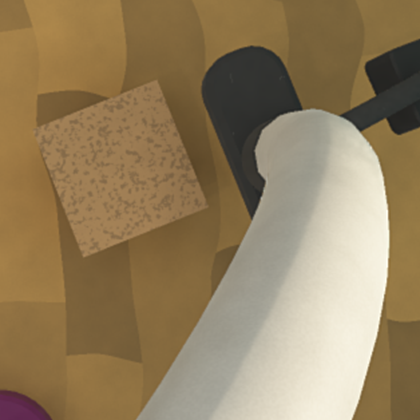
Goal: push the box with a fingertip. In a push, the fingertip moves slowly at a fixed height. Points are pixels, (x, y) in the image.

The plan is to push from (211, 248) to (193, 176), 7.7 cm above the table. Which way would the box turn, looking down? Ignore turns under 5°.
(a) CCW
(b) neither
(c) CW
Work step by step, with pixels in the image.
In the image, it goes mostly up.
The center of mass is at (119, 170).
The push's line passes right of the center of mass.
Pushing up, right of the center of mass, turns it counterclockwise.
Answer: a
